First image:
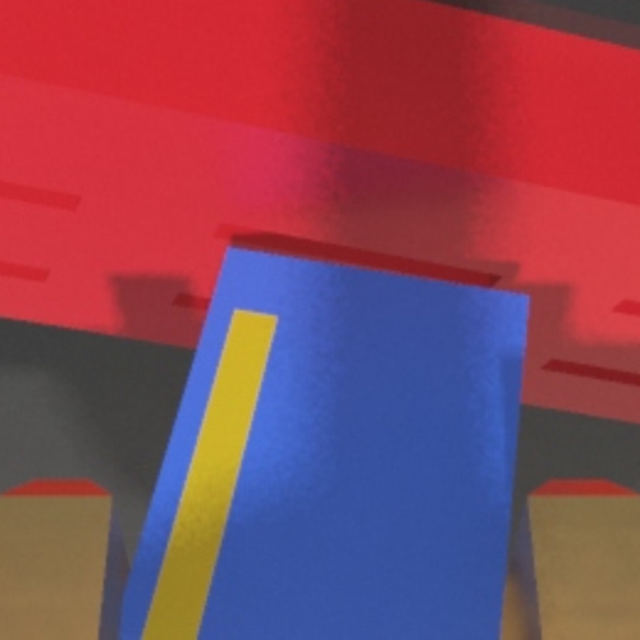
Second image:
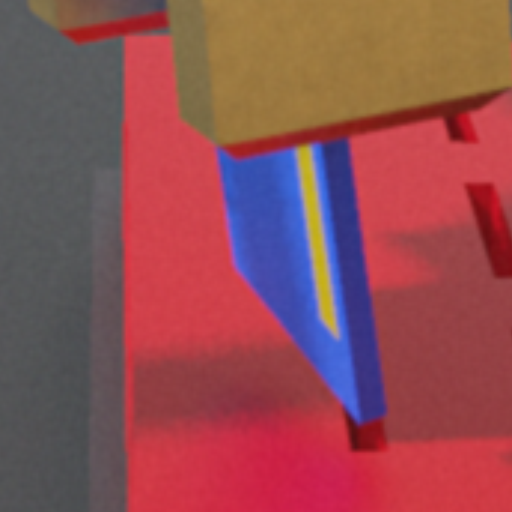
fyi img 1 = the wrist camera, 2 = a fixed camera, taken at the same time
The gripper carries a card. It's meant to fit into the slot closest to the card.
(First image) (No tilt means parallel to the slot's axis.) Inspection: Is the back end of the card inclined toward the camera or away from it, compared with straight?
The back end is inclined 13.4° toward the camera.
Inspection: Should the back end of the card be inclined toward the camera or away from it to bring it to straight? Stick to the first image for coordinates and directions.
The back end should be inclined 13.4° away from the camera.
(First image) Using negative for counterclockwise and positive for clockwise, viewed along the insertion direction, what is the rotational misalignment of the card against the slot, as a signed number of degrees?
-18.7°
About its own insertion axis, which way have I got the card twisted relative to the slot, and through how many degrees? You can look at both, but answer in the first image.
Counterclockwise, through 18.7 degrees.
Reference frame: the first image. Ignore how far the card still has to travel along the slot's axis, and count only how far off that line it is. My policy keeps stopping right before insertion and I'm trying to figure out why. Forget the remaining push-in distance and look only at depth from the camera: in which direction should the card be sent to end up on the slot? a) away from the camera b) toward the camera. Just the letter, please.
a
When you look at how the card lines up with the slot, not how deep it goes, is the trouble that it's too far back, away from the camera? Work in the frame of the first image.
No
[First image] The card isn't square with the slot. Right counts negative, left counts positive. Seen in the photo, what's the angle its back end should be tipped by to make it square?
-8.1°
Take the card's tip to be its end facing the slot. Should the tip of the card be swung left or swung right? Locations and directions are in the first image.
It should be swung left.
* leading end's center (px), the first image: (376, 277)
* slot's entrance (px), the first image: (360, 256)
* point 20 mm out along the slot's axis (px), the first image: (354, 502)
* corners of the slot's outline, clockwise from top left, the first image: (221, 222), (503, 276), (490, 288), (212, 237)
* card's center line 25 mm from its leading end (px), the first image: (319, 574)
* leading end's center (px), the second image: (308, 340)
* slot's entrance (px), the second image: (357, 386)
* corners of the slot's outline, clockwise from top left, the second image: (328, 326), (363, 326), (389, 452), (350, 451)
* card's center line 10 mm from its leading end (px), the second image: (290, 222)
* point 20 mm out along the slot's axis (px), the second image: (367, 121)
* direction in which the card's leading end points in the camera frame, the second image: [0.13, 0.85, 0.52]
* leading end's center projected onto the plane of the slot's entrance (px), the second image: (306, 384)
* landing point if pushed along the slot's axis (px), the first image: (376, 238)
